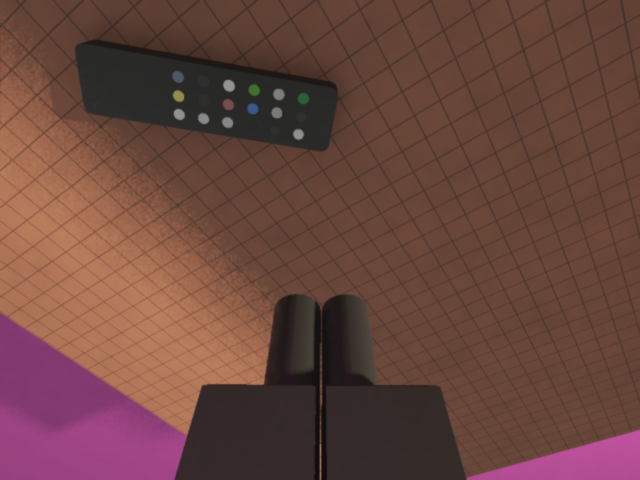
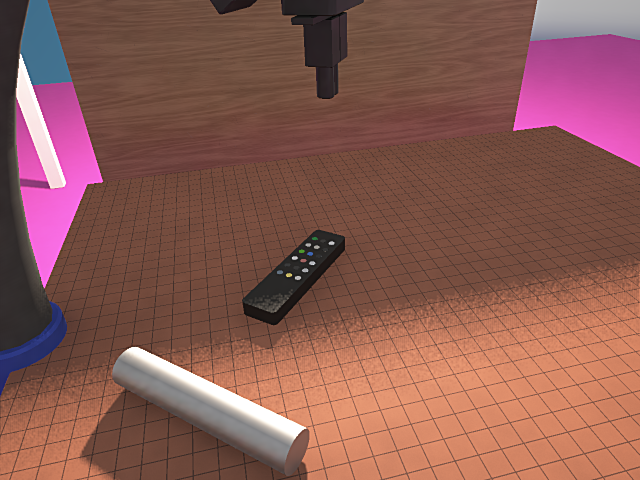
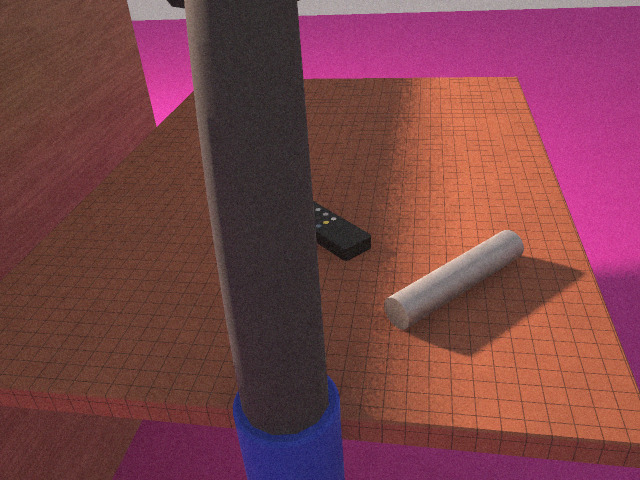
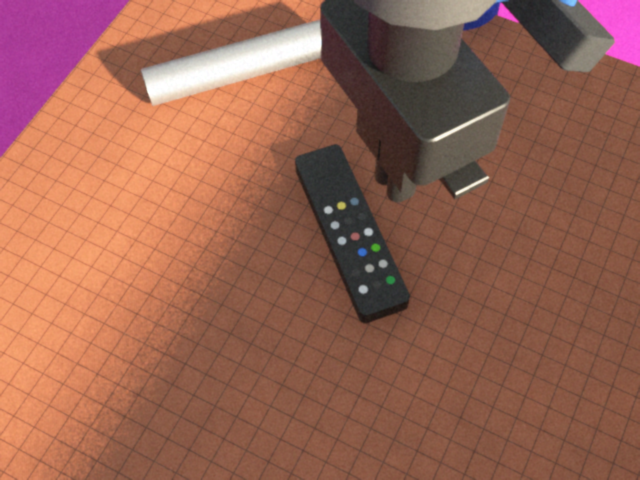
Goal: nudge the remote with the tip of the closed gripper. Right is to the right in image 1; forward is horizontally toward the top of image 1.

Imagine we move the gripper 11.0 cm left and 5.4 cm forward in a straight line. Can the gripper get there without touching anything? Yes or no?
Yes
